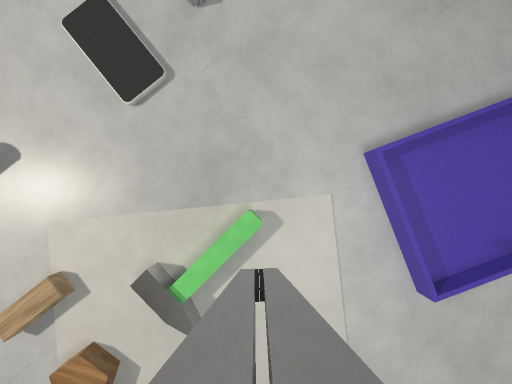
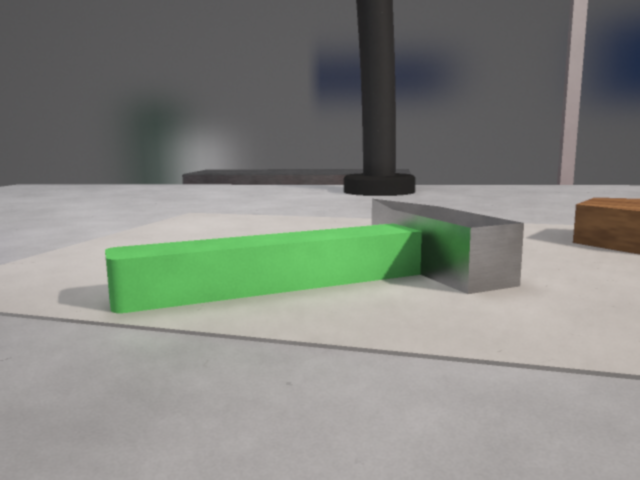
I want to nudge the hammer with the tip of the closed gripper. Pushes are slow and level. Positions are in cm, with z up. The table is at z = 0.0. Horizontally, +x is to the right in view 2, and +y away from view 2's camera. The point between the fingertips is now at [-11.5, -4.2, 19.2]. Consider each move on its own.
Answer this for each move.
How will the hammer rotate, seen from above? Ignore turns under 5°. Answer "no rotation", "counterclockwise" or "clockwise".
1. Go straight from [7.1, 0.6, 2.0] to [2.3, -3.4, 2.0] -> clockwise
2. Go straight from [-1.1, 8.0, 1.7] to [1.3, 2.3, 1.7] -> clockwise
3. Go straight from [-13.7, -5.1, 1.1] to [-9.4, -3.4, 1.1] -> no rotation
